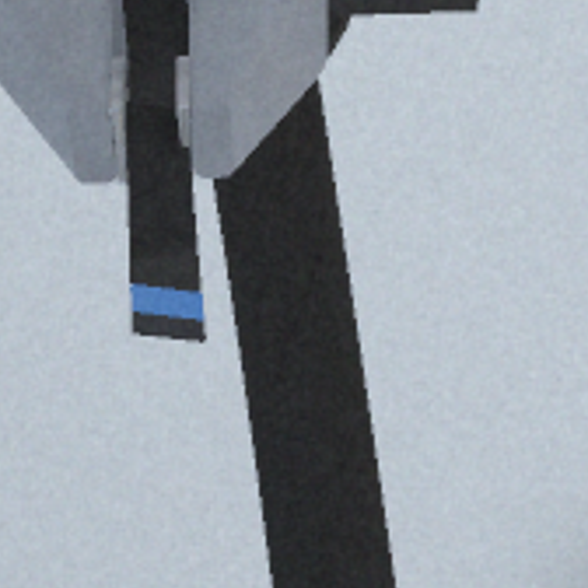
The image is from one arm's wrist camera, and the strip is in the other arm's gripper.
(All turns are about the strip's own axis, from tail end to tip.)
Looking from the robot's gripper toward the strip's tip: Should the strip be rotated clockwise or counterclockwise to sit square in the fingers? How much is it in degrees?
19° clockwise

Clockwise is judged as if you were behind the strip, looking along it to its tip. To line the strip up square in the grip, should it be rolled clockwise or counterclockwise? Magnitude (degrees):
19° clockwise

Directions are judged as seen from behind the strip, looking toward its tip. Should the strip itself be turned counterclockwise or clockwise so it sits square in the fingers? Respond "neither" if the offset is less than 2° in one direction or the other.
clockwise

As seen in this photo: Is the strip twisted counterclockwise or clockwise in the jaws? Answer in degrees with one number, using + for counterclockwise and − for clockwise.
-19
